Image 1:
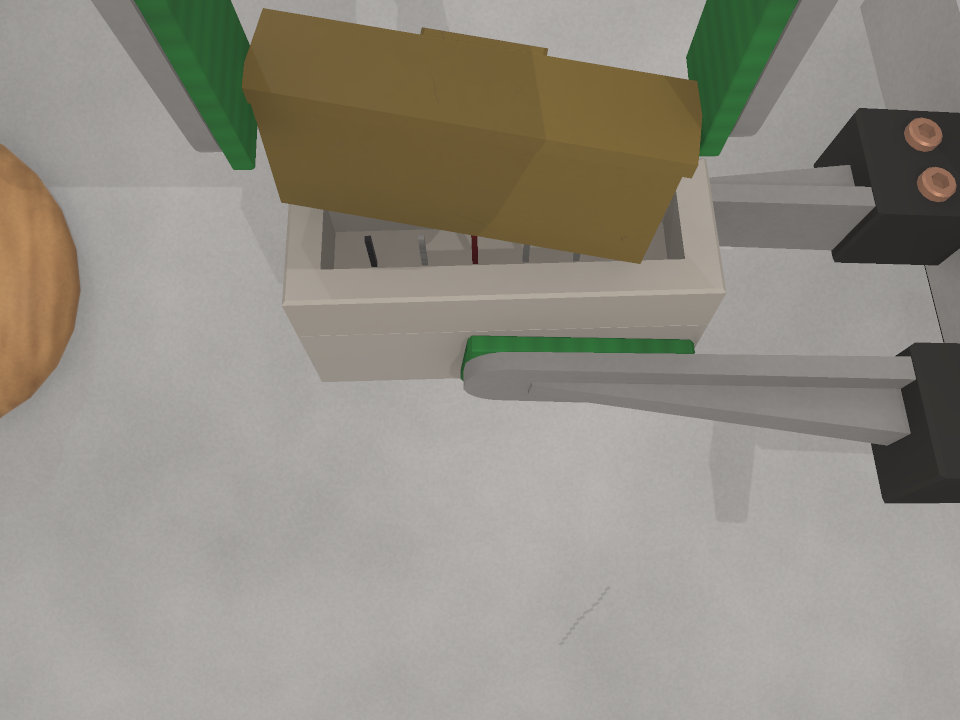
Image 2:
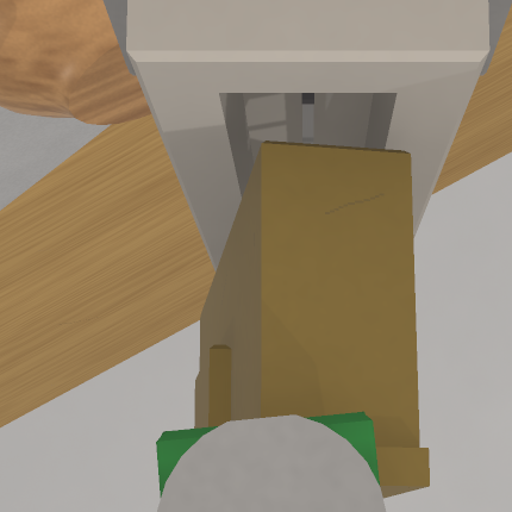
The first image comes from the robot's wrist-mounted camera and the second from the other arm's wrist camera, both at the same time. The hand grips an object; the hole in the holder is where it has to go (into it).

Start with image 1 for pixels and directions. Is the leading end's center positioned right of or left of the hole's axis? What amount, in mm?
4 mm left

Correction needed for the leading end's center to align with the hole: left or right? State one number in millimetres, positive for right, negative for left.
4

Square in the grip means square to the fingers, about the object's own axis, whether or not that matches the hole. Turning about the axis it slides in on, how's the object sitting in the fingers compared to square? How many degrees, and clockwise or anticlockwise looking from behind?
11 degrees clockwise

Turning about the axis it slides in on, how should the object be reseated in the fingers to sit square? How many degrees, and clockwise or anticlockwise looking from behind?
11 degrees anticlockwise

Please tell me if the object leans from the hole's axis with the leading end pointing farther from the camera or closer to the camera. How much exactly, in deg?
0 degrees

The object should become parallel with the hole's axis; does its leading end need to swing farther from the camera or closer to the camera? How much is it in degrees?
0 degrees

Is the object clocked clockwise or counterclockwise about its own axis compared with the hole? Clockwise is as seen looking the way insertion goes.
Clockwise

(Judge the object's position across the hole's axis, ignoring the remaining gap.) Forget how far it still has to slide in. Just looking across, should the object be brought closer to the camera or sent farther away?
closer
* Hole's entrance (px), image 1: [501, 227]
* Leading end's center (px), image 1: [466, 201]
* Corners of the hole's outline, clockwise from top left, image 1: [324, 197], [675, 187], [685, 259], [320, 269]
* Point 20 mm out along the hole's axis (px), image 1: [503, 110]
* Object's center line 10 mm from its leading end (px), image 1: [470, 146]
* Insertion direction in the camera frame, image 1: [0.01, 0.37, 0.93]
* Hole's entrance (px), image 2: [307, 205]
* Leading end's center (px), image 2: [280, 250]
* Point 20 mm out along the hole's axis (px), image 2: [307, 489]
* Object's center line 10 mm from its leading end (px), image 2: [280, 382]
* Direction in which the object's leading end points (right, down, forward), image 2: [-0.01, -0.98, 0.21]
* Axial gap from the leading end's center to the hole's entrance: 2 mm
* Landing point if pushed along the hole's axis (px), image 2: [280, 219]
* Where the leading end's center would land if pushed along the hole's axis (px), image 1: [467, 212]

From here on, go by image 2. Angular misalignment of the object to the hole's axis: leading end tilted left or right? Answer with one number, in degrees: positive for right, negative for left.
0
